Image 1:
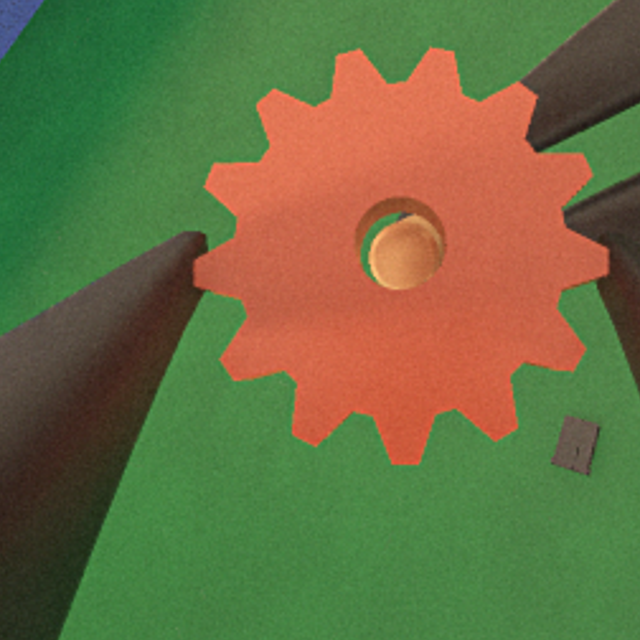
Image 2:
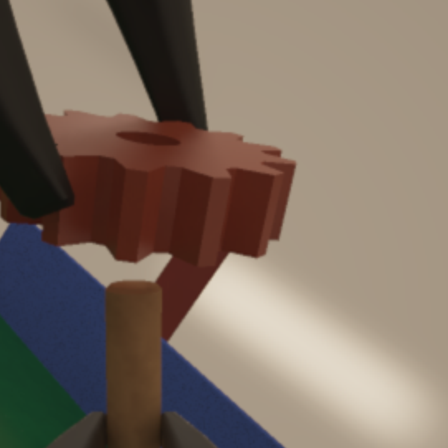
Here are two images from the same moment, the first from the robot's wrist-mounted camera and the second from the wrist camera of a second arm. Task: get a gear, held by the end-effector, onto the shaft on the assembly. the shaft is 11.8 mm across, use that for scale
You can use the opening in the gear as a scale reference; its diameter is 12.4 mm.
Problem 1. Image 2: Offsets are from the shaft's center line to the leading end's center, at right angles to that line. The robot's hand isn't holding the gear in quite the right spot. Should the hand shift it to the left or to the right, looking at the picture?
It should shift it to the left.
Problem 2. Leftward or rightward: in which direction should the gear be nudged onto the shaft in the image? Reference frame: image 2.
Leftward
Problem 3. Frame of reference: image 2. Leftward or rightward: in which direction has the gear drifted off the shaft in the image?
Rightward
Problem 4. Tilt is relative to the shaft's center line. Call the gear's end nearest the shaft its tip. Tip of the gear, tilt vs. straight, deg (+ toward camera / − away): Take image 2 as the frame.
-12°
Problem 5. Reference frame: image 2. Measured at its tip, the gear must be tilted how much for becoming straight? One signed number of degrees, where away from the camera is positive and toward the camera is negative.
-12°
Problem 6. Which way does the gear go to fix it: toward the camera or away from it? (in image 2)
Away from the camera, 2.8 mm.
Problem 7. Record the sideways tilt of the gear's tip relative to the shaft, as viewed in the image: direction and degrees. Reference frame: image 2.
Left, 7°
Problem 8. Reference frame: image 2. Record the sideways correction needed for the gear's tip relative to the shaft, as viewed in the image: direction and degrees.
Right, 7°
